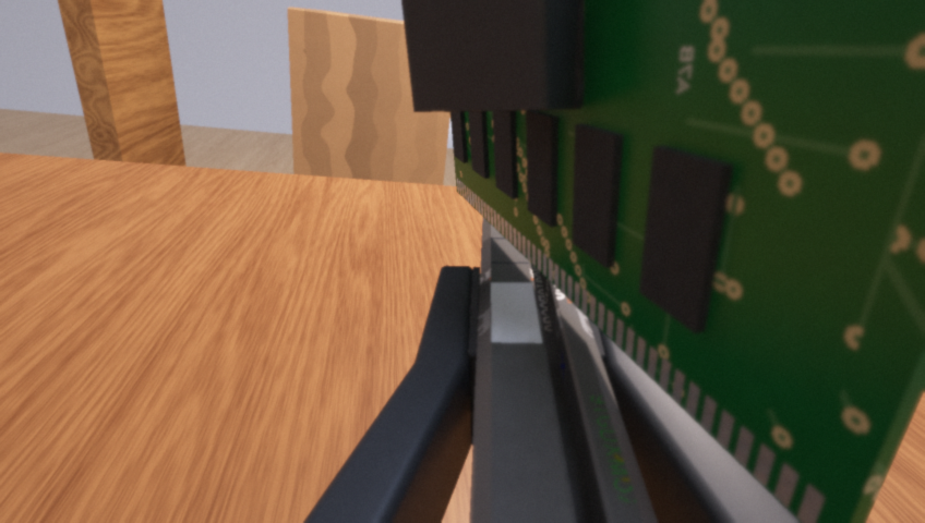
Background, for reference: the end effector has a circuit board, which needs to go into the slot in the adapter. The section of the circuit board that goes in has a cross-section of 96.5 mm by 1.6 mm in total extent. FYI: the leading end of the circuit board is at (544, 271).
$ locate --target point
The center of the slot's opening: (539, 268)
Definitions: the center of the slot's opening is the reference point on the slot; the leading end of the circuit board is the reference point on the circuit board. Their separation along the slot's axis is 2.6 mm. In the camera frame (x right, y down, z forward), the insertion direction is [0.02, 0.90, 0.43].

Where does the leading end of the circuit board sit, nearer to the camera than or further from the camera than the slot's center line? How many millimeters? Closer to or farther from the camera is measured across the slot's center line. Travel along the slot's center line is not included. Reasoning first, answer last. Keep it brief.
Leading end at (544, 271), slot at (539, 268)
Gap along the axis ≈ 2.6 mm
Pushed straight in, it lands at (543, 286)
Its miss has a component of 17.6 px nearer to the camera
Scale that way ≈ 2.72 px/mm
Offset = 17.6 / 2.72 = 6.5 mm
Answer: 6.5 mm nearer
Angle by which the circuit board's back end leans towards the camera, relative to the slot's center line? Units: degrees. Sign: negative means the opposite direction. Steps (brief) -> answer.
Leading end at (544, 271)
20 mm back along its center line: (544, 146)
If it were straight, that would be at (552, 145)
The difference has a component of 0.3 px nearer to the camera
At about 1.49 px/mm, that's 0.3 / 1.49 = 0.2 mm
Its back end leans asin(0.2 / 20) = 1° that way, so its leading end points further from the camera
Answer: 1
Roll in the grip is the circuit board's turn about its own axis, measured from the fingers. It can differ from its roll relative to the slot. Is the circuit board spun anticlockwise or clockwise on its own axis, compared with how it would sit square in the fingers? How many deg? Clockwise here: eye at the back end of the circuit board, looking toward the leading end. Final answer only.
26 degrees clockwise
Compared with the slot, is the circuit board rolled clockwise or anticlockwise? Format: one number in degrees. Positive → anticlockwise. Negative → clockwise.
20
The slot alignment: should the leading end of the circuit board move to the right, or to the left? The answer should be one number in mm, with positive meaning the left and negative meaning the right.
0.8
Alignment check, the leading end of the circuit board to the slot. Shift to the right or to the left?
Left
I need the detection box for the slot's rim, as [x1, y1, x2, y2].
[518, 189, 607, 516]
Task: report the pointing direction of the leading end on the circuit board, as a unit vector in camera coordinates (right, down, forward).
[0.08, 0.90, 0.43]
